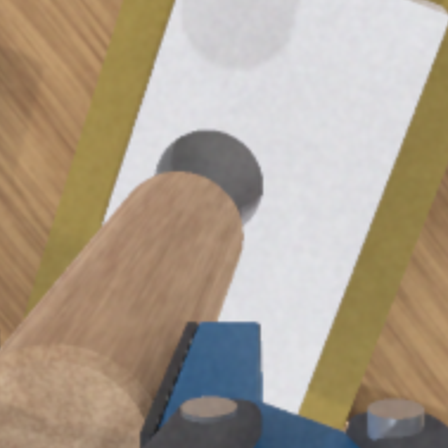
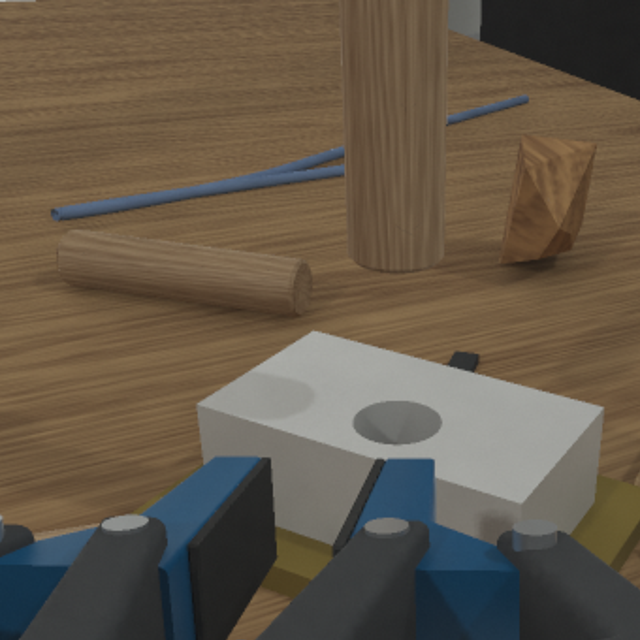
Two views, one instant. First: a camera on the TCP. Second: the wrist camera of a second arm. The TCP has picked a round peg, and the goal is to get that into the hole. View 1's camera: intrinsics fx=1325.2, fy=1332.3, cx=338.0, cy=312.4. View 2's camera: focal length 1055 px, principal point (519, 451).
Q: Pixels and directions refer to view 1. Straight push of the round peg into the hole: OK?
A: Yes. It's lined up and straight, so slide it straight in.
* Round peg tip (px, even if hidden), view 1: (180, 233)
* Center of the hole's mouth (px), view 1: (208, 184)
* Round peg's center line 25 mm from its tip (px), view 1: (157, 274)
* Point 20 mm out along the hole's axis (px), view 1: (195, 207)
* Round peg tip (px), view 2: (396, 257)
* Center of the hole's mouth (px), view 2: (397, 421)
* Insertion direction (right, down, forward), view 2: [-0.05, 0.85, 0.52]
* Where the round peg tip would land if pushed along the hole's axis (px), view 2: (397, 421)
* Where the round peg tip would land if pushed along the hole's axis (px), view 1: (208, 184)
